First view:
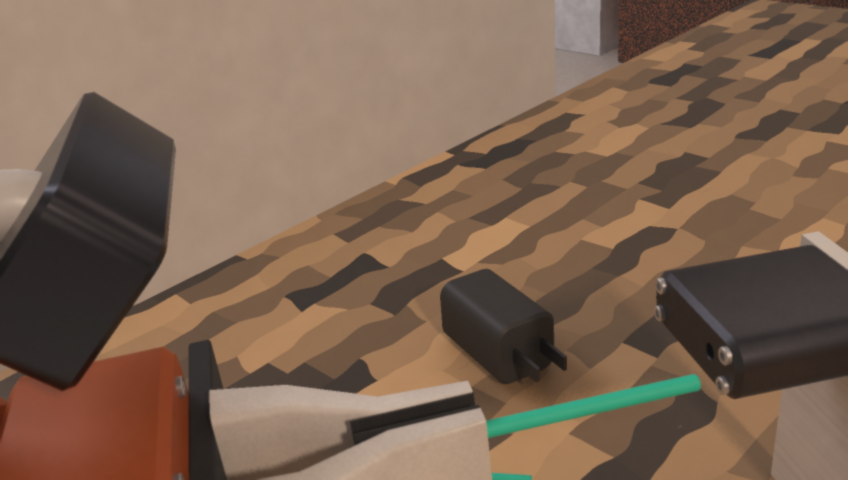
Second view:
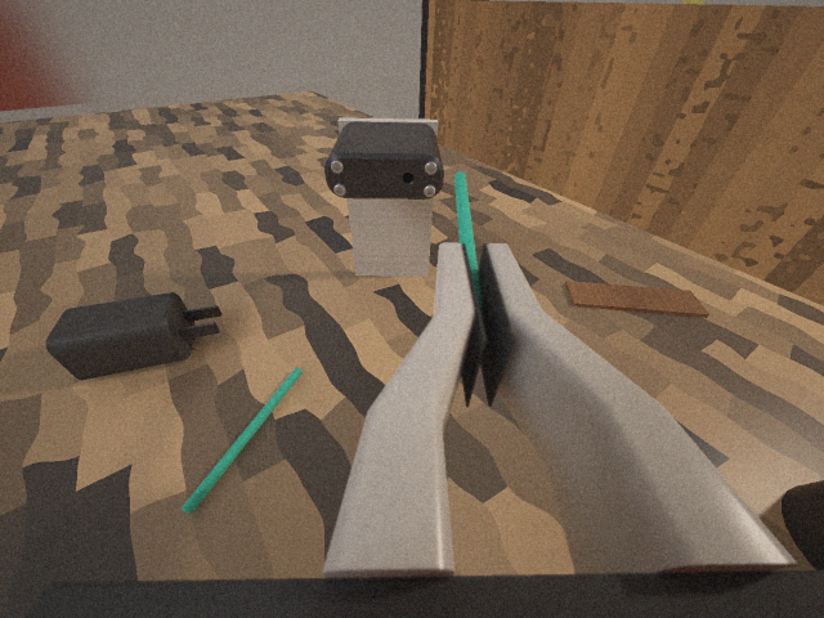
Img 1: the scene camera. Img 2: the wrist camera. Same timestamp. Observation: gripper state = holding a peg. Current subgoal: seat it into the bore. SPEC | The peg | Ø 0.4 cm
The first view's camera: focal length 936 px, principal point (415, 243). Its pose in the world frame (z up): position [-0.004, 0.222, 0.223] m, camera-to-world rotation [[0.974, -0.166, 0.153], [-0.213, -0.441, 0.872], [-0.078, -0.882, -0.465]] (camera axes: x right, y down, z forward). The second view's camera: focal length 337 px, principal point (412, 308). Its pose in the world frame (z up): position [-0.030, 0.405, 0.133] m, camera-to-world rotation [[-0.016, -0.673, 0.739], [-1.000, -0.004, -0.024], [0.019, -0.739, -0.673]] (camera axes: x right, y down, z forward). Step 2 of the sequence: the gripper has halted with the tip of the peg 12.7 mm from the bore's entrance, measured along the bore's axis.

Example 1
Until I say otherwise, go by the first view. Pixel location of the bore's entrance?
(709, 351)
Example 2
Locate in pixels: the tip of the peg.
(698, 381)
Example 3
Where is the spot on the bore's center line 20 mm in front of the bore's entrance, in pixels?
(636, 365)
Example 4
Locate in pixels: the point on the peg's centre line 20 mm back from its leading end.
(616, 400)
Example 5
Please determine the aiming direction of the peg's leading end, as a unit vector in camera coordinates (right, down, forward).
[0.98, -0.21, 0.06]
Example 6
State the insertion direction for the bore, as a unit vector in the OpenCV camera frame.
[0.97, -0.17, 0.15]
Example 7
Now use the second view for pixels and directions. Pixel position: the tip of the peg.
(459, 176)
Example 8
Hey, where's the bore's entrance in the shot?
(408, 178)
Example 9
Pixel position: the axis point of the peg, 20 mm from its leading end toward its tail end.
(462, 205)
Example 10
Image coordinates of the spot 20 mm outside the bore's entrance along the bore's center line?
(408, 200)
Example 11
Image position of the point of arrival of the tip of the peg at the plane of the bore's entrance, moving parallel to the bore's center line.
(455, 163)
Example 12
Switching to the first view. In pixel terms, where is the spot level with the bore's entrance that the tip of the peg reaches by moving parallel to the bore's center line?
(748, 371)
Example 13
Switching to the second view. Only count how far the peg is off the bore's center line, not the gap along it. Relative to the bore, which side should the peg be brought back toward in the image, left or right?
Left
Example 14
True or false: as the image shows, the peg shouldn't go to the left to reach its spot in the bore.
False
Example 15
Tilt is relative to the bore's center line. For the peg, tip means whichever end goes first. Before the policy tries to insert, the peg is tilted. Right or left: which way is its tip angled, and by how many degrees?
Right, 4.5 degrees
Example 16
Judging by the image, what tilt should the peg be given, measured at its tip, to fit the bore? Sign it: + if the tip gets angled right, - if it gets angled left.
-4.5°
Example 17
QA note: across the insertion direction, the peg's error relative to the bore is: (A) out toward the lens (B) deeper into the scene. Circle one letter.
A
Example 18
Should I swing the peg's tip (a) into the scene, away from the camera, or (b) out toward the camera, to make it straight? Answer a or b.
a
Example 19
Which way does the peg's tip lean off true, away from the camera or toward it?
Toward
